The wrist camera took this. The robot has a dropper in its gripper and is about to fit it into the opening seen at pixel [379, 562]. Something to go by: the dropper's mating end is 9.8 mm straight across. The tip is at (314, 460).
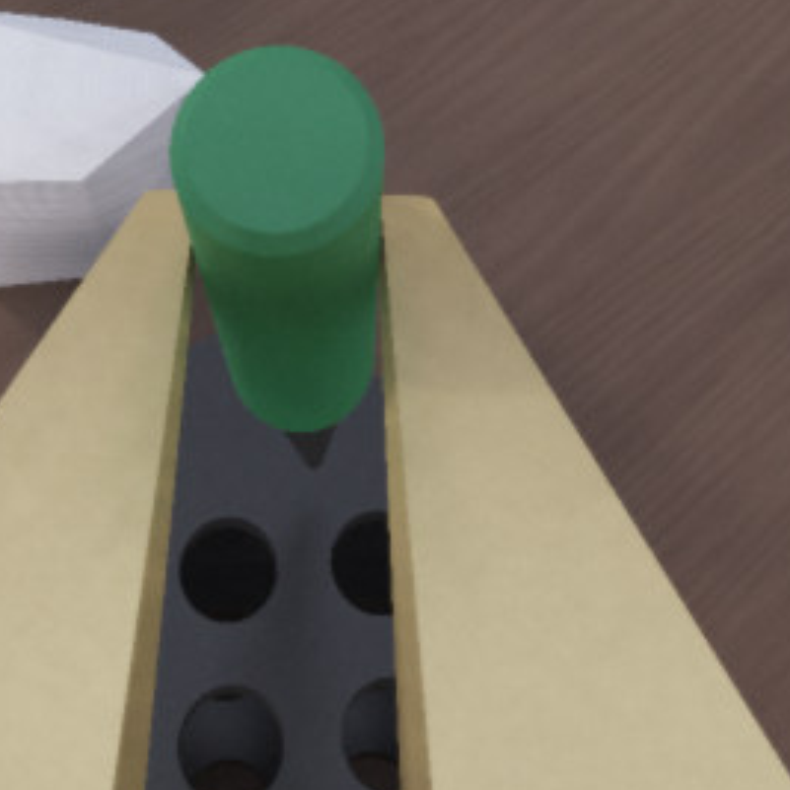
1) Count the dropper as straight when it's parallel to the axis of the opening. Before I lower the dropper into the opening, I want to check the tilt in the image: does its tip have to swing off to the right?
No
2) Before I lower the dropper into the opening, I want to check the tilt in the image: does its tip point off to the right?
Yes
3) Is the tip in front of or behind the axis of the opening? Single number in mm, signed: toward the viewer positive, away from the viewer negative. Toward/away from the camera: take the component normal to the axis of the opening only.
-6
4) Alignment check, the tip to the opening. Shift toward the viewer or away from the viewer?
Toward
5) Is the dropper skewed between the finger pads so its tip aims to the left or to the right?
Right
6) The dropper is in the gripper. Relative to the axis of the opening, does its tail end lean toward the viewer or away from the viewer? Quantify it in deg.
Toward, 13°
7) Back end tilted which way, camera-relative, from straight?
Toward the camera.
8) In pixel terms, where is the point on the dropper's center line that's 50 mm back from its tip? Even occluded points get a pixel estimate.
(302, 362)
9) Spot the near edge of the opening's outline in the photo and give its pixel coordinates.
(371, 614)
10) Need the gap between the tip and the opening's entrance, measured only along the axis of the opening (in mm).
9 mm
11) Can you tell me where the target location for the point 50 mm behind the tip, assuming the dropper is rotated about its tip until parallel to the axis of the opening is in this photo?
(340, 239)
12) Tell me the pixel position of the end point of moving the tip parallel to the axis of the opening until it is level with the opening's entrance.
(310, 490)
